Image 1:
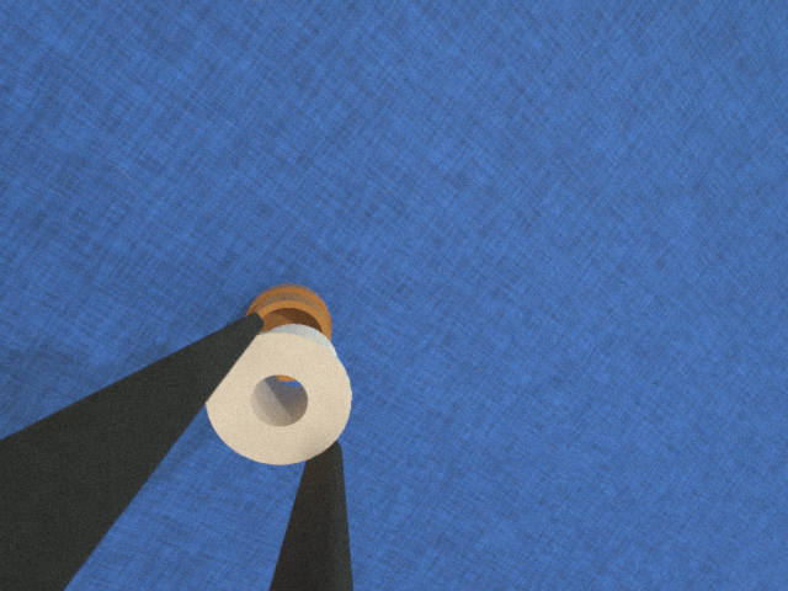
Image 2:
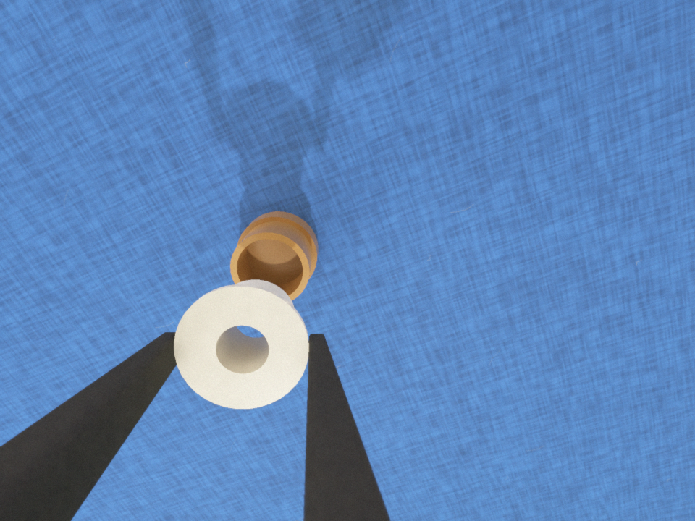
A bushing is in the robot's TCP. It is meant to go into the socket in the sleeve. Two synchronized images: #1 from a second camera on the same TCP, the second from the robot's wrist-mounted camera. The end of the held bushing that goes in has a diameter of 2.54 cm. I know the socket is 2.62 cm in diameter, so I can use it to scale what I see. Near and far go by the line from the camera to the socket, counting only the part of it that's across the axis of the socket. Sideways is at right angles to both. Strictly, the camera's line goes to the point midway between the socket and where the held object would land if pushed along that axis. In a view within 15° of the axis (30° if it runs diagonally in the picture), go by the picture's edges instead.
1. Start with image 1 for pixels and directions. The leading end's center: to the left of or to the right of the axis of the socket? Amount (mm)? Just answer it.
Right, 2.2 mm
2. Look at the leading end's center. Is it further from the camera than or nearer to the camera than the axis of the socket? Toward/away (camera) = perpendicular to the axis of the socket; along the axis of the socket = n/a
Nearer
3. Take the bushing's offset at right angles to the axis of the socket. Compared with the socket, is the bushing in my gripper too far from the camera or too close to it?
It's too close to the camera.
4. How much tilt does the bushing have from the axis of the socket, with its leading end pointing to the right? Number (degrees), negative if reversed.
9.3
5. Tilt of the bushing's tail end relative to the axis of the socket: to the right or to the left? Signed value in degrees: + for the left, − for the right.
9.3
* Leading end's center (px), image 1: (294, 365)
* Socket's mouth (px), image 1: (288, 341)
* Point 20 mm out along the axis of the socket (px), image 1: (287, 360)
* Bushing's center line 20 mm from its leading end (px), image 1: (281, 395)
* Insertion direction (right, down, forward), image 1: [-0.24, -0.19, 0.95]
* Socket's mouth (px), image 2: (269, 270)
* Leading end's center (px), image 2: (256, 317)
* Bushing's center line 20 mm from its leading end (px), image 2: (244, 345)
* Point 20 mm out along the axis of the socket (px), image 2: (259, 292)
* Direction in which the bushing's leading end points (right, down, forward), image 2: [-0.08, -0.21, 0.98]
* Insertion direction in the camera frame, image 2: [-0.01, -0.35, 0.94]
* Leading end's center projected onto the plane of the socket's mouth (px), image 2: (273, 278)
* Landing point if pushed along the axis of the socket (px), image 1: (294, 334)
